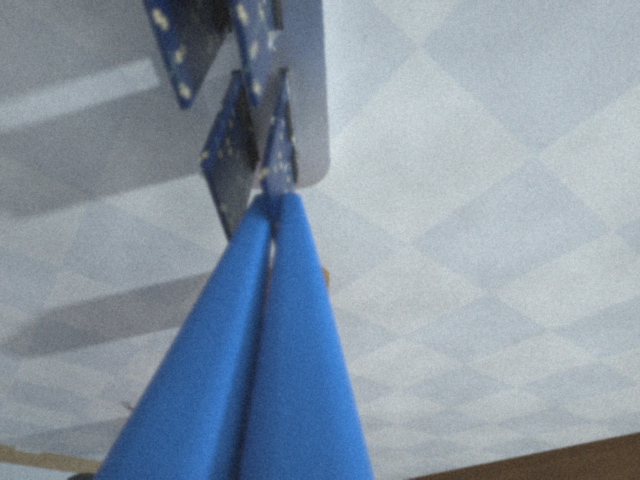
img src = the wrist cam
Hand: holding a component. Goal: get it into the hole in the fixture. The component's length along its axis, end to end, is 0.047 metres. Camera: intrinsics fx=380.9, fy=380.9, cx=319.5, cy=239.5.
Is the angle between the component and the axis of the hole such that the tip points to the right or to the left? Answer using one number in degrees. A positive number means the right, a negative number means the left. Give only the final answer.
0
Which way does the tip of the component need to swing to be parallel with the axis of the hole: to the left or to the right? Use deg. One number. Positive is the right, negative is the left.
0
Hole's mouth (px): [289, 118]
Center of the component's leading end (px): [290, 119]
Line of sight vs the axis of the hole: 30°
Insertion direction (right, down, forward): [0.03, -0.74, 0.68]
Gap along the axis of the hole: 0 mm
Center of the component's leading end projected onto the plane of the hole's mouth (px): [291, 119]
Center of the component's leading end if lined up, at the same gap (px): [289, 118]
